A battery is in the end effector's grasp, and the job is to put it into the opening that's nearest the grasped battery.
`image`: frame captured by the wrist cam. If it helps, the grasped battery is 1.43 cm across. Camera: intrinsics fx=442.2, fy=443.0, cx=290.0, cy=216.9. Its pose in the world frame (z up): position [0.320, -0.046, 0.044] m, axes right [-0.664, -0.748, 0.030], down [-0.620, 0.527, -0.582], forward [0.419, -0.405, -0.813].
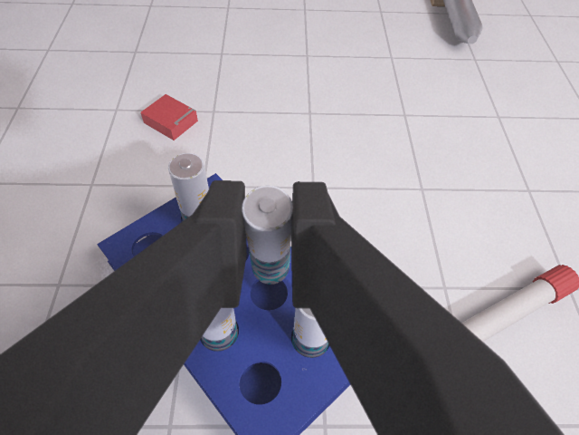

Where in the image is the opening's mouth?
(269, 292)
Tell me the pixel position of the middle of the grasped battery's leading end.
(270, 266)
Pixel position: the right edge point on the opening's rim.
(287, 292)
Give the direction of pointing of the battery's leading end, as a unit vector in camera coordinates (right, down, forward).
[-0.02, 0.43, 0.90]
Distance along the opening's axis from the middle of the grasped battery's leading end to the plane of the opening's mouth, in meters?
0.0207 m
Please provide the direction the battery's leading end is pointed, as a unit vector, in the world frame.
[0.13, -0.12, -0.98]
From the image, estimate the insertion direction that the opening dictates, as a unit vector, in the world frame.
[0.00, 0.00, -1.00]
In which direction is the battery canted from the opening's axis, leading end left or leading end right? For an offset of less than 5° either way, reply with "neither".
neither
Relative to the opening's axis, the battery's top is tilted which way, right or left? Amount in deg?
1° left
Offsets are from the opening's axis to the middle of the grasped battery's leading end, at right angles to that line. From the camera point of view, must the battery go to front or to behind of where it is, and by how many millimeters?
To front, 0.9 mm
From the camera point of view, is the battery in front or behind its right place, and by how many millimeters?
Behind, 0.9 mm
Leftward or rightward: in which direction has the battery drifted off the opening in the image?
Rightward
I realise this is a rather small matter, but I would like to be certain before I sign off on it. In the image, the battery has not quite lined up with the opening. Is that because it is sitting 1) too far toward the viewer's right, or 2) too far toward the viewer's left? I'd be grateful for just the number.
1
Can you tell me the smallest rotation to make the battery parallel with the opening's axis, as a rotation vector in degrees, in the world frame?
[7, 7, 0]
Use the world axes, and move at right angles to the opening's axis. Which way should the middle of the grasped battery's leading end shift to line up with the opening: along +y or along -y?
+y
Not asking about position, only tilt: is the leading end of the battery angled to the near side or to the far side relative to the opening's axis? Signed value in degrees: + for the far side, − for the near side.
10
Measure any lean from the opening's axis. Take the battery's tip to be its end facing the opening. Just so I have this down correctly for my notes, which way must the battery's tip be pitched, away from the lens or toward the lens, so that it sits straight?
Toward
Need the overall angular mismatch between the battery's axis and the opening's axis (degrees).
10
